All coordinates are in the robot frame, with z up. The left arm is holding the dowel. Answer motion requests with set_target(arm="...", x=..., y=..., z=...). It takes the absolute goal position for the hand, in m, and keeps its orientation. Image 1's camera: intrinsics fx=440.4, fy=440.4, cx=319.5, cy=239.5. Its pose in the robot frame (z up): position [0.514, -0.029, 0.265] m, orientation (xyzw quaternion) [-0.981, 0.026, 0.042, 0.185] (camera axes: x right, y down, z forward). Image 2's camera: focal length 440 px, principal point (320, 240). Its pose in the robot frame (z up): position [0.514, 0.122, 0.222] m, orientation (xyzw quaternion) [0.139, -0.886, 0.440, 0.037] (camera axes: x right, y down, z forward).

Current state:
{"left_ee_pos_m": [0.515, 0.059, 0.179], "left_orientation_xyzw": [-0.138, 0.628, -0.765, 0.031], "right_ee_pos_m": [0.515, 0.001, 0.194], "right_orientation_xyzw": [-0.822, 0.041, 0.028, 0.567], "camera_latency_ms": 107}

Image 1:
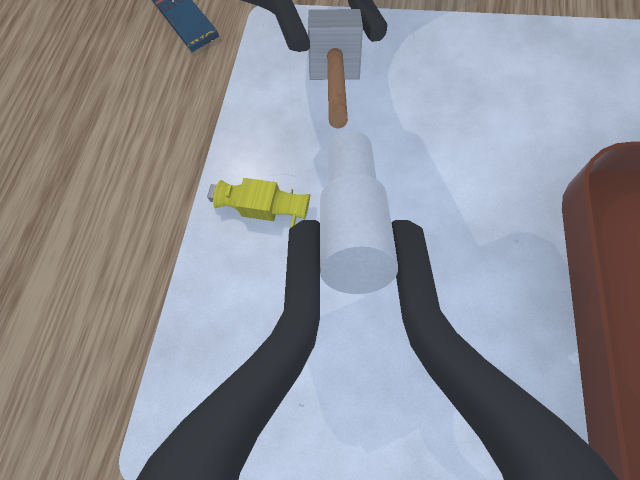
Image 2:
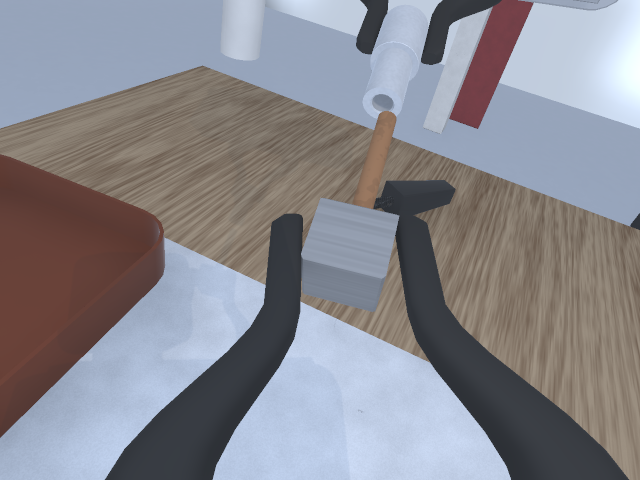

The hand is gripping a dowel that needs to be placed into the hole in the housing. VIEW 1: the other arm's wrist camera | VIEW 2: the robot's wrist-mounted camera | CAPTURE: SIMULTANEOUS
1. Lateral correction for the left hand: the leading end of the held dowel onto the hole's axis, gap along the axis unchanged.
set_target(arm="left", x=0.517, y=0.058, z=0.177)
